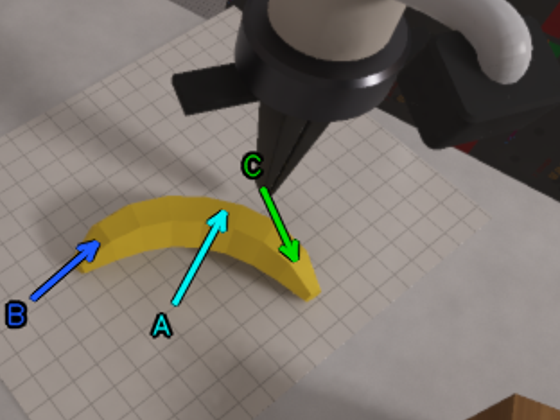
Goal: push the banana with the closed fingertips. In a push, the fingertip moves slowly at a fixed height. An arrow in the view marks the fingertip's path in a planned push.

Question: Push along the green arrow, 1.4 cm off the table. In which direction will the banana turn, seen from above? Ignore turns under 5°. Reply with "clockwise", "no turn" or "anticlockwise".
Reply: clockwise

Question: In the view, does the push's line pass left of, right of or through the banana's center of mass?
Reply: Right of it

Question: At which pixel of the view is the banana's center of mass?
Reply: (199, 234)

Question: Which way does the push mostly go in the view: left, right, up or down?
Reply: down

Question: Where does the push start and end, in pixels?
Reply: From (263, 189) to (294, 258)
